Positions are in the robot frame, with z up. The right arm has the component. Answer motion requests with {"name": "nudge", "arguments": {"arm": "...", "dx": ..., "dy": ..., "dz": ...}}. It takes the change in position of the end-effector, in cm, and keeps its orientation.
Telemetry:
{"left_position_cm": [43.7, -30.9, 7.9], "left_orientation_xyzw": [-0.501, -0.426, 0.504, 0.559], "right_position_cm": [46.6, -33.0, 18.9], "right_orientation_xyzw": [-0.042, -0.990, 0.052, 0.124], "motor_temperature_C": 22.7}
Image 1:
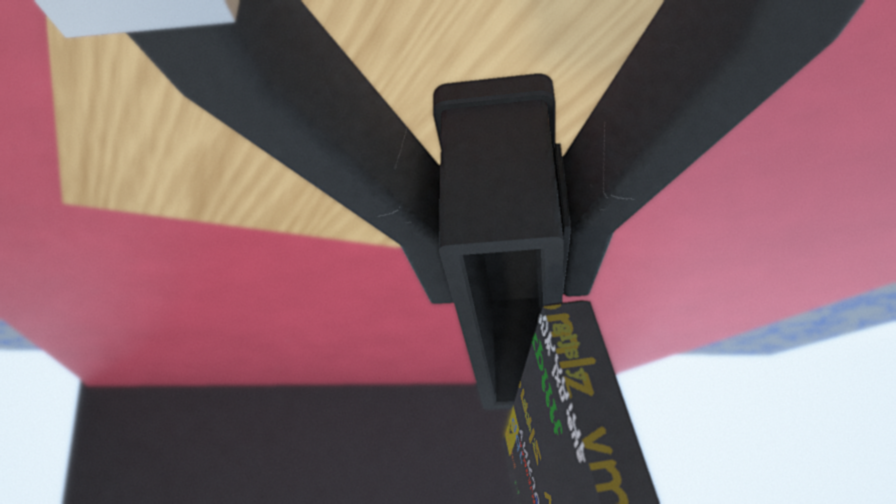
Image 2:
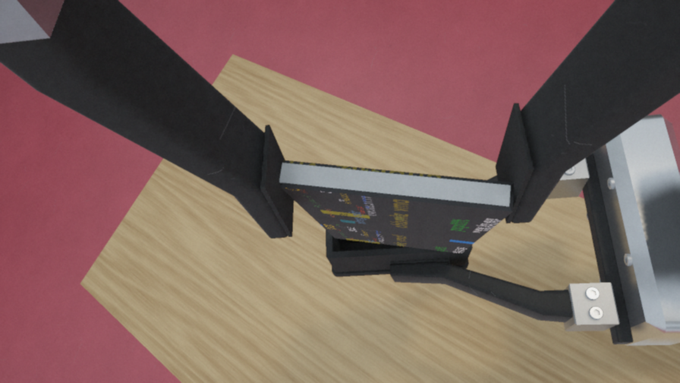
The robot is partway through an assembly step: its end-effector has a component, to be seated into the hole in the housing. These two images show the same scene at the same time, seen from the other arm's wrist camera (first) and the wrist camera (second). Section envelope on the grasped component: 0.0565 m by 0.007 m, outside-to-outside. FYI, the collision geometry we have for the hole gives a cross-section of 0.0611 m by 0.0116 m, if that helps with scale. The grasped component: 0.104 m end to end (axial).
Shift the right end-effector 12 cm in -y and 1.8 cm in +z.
{"name": "nudge", "arguments": {"arm": "right", "dx": 0.0, "dy": -12.0, "dz": 1.8}}
